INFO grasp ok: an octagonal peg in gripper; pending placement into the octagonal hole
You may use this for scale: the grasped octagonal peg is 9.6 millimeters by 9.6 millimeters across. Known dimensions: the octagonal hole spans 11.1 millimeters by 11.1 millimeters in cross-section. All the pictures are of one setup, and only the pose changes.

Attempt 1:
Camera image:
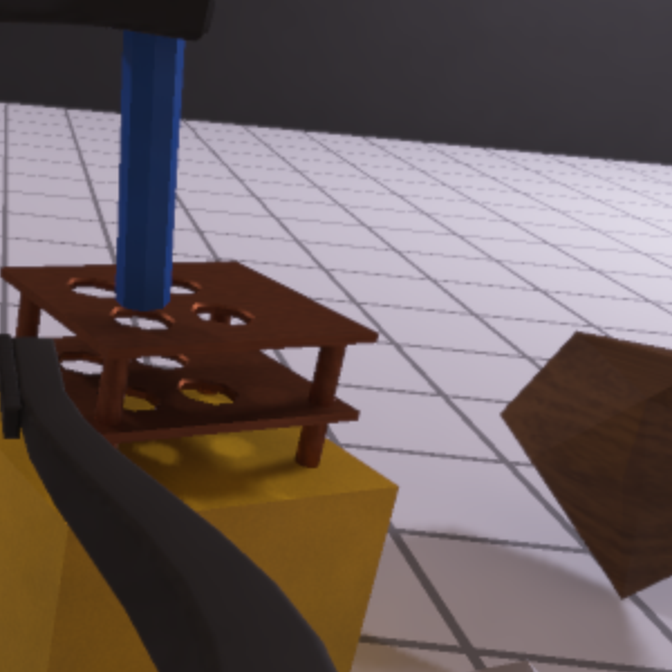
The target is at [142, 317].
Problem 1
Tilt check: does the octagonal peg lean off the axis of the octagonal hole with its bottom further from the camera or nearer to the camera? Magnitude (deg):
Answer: Further, 8°
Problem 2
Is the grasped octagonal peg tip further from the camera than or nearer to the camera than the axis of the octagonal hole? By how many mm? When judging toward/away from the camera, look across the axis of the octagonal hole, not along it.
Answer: Nearer, 0.5 mm
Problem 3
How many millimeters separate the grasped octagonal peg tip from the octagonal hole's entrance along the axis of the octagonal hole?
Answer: 3.6 mm

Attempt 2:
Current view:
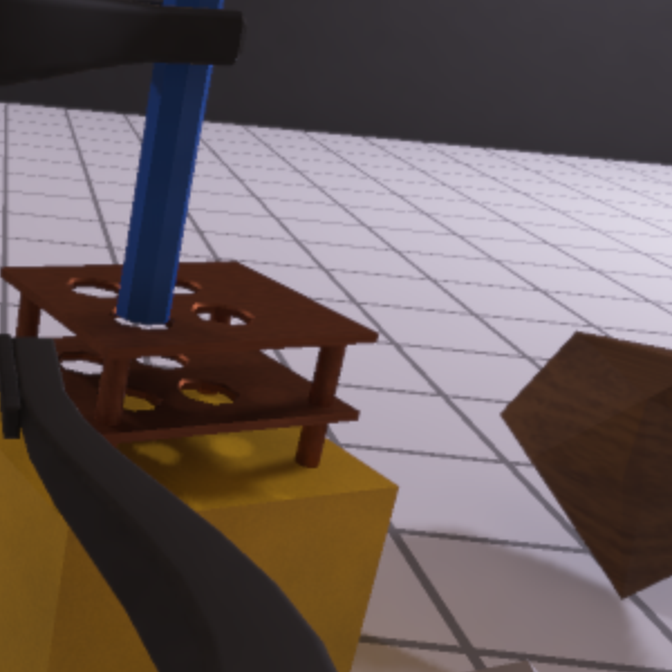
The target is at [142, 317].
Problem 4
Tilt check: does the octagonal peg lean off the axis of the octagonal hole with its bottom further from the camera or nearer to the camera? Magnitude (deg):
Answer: 0°
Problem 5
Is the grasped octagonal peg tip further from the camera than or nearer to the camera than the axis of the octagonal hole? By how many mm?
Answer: 0.0 mm
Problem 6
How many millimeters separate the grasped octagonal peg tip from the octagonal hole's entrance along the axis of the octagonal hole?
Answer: 0.2 mm

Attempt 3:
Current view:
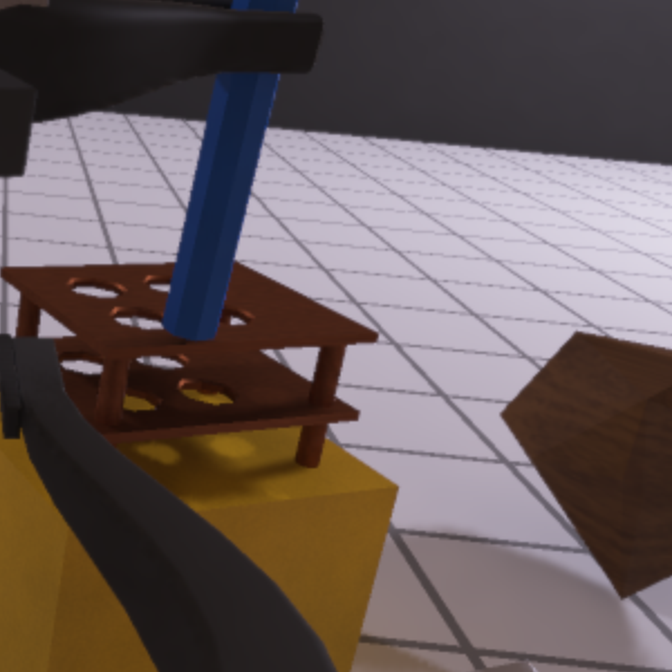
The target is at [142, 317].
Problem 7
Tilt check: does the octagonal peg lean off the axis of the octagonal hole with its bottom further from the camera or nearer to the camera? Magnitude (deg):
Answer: Further, 5°
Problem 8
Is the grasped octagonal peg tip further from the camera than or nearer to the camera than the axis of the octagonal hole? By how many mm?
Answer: Nearer, 9.3 mm
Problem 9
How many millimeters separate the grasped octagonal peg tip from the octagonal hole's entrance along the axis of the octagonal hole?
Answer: 2.3 mm

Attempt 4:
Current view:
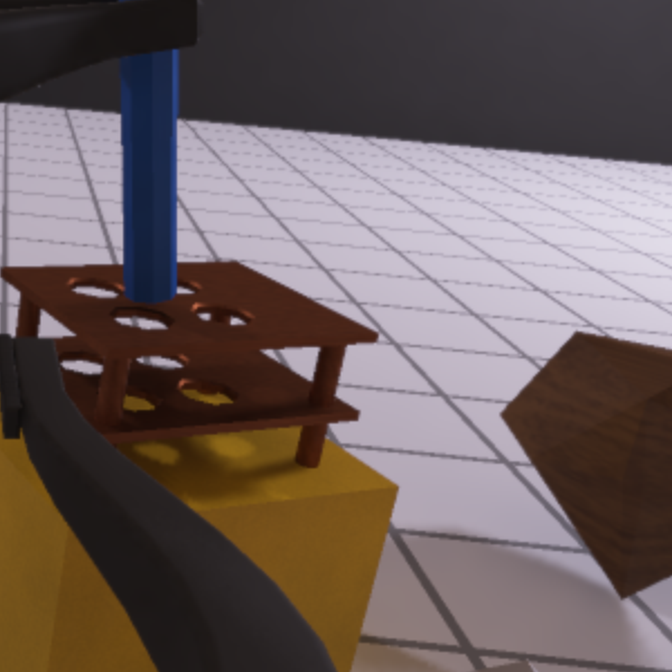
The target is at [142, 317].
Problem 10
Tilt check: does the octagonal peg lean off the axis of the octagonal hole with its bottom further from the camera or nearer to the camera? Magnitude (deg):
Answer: Further, 5°
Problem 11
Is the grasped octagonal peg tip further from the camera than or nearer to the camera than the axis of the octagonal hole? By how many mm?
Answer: Further, 8.1 mm
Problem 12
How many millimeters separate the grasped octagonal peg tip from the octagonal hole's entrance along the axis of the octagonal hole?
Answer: 2.5 mm
